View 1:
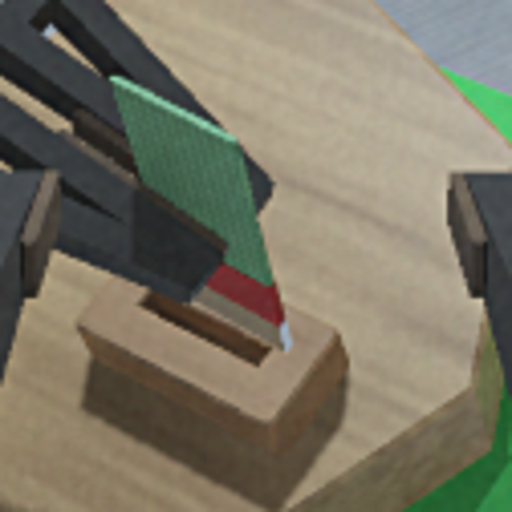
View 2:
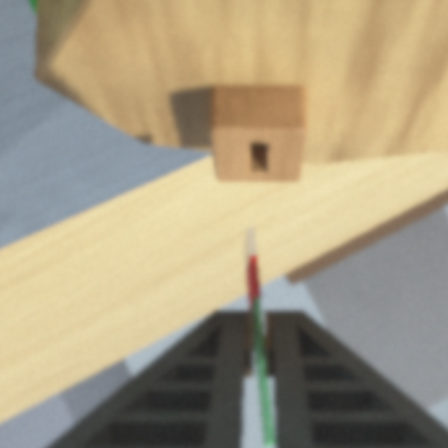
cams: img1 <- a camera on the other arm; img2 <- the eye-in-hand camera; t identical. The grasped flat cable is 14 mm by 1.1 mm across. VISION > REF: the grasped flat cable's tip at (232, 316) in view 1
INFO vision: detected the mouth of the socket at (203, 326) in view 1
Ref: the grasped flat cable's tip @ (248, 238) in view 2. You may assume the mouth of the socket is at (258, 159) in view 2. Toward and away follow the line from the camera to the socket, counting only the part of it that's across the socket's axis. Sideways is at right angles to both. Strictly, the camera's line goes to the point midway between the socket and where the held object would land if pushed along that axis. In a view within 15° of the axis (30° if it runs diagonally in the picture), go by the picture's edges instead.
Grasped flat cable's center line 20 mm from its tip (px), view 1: (194, 184)
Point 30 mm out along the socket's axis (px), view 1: (123, 157)
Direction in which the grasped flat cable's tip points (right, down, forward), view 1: [0.16, 0.63, 0.76]
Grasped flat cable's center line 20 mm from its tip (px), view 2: (262, 374)
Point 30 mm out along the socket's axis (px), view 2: (256, 371)
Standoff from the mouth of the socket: 9.7 mm
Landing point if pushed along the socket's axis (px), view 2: (249, 173)
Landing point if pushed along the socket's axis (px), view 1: (255, 366)
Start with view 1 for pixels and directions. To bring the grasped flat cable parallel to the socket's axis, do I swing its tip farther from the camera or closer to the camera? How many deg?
3° farther
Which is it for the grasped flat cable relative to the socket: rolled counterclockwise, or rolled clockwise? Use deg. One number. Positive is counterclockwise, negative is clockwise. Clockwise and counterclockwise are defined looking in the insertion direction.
-3
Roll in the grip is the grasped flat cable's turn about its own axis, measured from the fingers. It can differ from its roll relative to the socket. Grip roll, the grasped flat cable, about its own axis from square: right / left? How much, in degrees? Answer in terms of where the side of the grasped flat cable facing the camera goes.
3° left
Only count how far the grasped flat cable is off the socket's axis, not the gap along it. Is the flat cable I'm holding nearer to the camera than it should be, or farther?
It's nearer than it should be.
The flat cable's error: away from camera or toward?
Toward the camera.
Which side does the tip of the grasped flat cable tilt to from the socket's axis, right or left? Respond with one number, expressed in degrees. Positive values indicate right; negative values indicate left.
-5
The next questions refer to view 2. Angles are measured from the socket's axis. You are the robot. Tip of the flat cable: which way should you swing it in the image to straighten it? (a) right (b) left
a
